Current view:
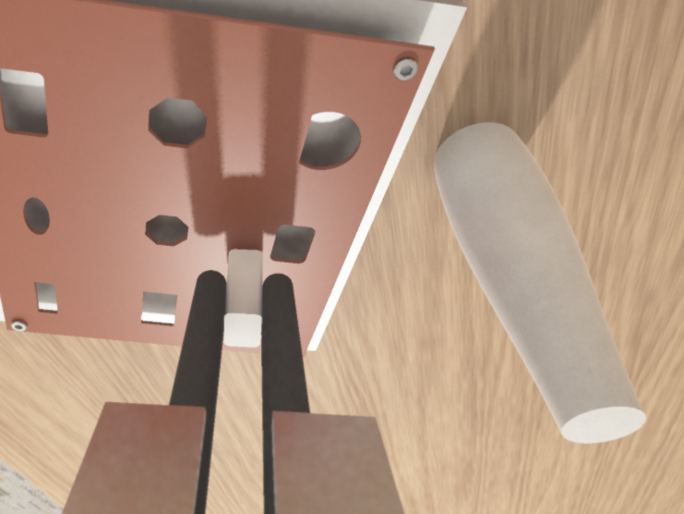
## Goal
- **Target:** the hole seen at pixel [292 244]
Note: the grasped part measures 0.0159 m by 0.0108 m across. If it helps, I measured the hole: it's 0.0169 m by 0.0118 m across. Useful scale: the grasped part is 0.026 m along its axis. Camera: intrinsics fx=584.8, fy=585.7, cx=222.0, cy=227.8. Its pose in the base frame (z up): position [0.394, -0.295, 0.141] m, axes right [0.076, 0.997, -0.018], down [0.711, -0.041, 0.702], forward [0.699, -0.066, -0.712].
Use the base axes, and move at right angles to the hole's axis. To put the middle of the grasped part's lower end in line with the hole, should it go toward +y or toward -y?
+y

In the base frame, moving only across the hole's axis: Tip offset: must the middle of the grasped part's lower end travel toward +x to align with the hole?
No

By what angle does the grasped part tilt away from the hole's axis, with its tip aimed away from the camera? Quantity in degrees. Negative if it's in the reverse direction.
1

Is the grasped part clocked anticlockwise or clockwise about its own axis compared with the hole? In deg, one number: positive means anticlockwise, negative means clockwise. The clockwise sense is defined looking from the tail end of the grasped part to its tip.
8

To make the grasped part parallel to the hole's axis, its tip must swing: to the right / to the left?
Left

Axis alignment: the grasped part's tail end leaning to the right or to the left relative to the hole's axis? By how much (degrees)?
Left, 2 degrees

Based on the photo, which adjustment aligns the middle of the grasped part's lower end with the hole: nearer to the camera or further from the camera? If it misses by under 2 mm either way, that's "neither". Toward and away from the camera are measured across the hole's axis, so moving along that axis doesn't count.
Nearer

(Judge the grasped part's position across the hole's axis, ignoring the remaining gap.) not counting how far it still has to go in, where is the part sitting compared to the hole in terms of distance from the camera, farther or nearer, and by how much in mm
farther, 8 mm

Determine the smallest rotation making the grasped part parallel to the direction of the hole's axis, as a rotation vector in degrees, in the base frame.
[-2, 1, 0]

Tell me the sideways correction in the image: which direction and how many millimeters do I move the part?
Right, 15 mm

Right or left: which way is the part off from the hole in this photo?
It's off to the left.

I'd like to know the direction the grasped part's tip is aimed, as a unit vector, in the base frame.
[0.02, 0.04, -1.00]

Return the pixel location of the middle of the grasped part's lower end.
x=245, y=266

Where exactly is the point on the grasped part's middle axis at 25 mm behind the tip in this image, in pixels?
x=242, y=329

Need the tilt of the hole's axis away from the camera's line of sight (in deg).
46 degrees

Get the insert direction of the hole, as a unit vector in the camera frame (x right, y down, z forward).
[0.02, -0.70, 0.71]

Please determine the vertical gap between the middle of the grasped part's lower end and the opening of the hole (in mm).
1 mm

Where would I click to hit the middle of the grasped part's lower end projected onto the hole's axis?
x=292, y=248

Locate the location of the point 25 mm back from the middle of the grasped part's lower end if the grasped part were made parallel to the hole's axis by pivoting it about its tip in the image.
x=246, y=330

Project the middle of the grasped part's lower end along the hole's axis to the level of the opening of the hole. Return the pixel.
x=245, y=263

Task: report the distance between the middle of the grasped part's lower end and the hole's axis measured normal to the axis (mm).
17 mm
